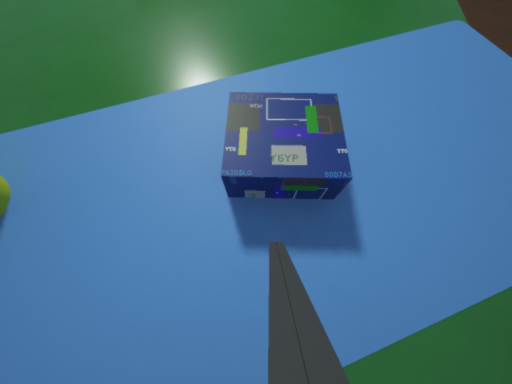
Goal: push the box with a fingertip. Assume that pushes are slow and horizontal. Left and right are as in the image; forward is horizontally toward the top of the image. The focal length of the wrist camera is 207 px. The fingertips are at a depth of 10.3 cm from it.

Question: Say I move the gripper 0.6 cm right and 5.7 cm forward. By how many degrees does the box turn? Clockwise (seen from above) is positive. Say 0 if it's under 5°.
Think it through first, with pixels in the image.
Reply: The push goes from (275, 249) to (282, 153).
In the image, it goes mostly up.
The center of mass is at (281, 146). Projected to the push's height, it's at (282, 140).
The push's line passes through the center of mass.
Pushing up, through the center of mass, slides it with almost no turn.
Answer: 0
